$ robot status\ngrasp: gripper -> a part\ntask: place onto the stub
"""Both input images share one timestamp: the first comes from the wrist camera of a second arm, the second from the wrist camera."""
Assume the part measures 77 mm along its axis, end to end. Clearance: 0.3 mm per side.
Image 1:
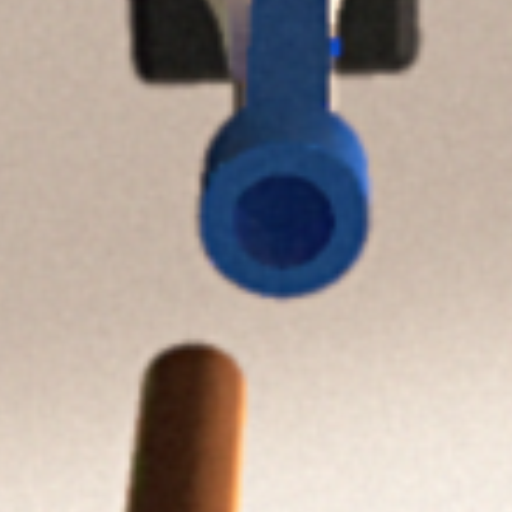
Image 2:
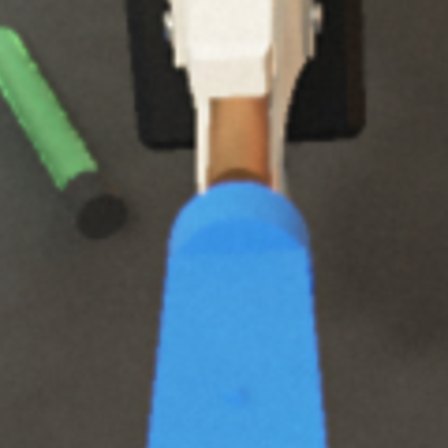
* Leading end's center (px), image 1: [283, 221]
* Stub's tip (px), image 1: [193, 390]
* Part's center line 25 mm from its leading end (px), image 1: [287, 111]
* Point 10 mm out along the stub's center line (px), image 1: [199, 330]
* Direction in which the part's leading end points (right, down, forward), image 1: [-0.06, 0.56, -0.83]
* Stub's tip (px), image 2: [238, 200]
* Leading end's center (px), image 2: [240, 248]
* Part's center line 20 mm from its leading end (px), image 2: [239, 330]
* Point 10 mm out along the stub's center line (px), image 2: [238, 232]
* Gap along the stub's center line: 29.6 mm
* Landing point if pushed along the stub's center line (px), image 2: [240, 149]
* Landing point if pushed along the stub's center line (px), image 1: [277, 385]

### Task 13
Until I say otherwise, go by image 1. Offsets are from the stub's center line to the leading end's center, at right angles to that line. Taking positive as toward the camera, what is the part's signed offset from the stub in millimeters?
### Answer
+0.9 mm
